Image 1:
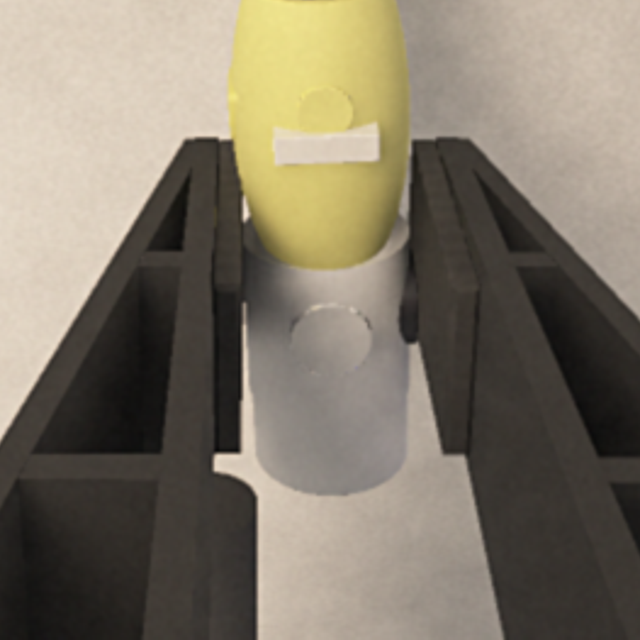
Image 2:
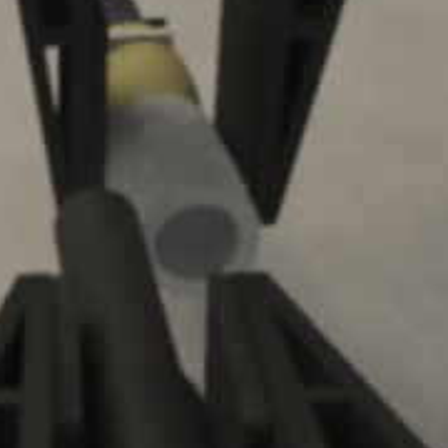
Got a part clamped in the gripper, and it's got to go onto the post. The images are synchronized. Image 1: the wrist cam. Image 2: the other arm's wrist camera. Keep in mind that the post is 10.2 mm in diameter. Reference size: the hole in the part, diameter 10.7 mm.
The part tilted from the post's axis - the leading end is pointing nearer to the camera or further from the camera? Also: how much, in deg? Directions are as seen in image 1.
nearer, 0.5°
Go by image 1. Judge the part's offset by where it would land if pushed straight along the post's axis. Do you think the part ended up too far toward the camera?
No
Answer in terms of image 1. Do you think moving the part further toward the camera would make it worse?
No
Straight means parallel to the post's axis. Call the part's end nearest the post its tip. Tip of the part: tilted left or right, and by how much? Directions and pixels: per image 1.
Right by 2.6°
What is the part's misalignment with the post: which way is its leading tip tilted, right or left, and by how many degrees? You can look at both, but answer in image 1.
Right, 2.6 degrees
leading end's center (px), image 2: (197, 243)
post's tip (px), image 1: (209, 502)
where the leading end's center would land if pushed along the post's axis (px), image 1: (330, 473)
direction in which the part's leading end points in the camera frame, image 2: [0.12, 0.49, -0.87]
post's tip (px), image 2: (96, 226)
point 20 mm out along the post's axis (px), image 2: (78, 149)
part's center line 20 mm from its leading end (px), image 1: (325, 281)
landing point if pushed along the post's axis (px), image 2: (202, 256)
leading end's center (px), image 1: (331, 449)
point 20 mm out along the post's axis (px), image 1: (206, 334)
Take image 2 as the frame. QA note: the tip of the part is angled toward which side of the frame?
Right
